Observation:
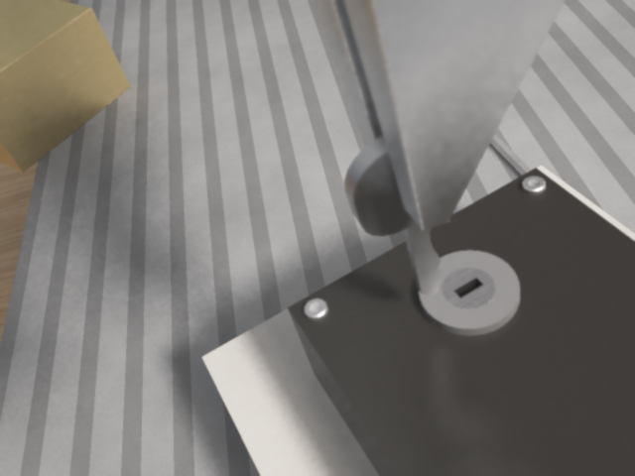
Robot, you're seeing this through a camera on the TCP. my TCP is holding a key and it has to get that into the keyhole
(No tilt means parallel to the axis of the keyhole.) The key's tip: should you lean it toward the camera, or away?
toward

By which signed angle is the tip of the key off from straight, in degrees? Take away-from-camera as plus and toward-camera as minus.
+9.7°

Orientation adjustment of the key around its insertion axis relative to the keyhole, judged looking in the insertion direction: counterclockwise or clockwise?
counterclockwise

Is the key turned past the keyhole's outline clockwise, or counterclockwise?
clockwise

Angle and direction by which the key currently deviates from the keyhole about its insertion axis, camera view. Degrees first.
4.7° clockwise

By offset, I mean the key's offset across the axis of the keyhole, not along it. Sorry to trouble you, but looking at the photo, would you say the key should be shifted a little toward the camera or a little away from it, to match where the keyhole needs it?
away

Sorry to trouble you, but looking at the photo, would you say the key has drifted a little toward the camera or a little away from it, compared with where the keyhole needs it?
toward

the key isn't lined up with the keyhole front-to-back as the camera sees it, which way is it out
forward, toward the camera

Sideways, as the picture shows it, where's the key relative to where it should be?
Too far left
